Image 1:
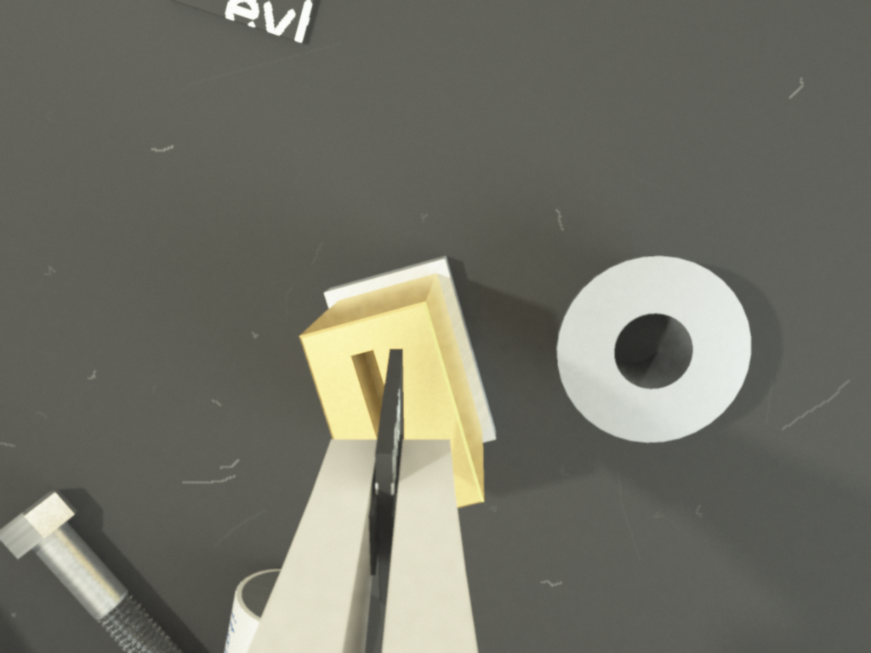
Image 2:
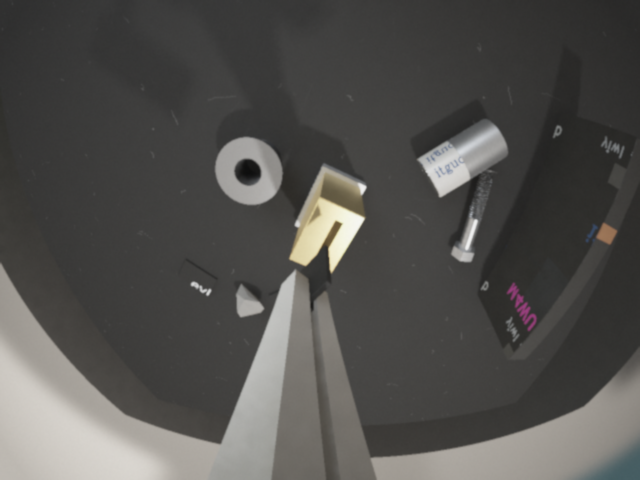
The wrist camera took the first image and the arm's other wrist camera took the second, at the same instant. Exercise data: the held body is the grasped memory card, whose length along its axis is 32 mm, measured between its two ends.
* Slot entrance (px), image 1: (382, 419)
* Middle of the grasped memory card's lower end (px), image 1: (397, 416)
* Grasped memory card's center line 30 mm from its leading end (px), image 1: (386, 530)
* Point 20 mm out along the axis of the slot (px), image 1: (367, 459)
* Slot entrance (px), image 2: (327, 242)
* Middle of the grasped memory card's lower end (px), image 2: (309, 264)
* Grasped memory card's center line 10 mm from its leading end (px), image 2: (308, 274)
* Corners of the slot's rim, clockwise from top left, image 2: (335, 219), (343, 223), (320, 262), (313, 259)
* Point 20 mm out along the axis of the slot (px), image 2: (325, 266)
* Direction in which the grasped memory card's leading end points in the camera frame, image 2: [0.00, -0.37, 0.93]
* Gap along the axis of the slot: 17 mm
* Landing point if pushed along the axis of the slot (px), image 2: (313, 244)
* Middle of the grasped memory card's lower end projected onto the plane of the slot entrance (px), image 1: (406, 388)

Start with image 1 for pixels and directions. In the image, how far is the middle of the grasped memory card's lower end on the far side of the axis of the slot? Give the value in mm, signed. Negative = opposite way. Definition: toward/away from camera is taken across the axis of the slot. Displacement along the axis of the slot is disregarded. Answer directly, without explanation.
-7

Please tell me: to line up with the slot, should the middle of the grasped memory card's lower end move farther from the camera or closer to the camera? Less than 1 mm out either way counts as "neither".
Farther

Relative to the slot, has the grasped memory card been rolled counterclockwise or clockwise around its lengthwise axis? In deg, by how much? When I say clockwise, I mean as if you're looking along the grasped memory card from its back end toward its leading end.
Clockwise, 16°

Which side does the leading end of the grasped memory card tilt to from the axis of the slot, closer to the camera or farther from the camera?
Closer

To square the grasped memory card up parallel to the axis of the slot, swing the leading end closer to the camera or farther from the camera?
Farther

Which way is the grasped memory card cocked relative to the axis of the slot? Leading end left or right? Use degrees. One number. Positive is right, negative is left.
-6
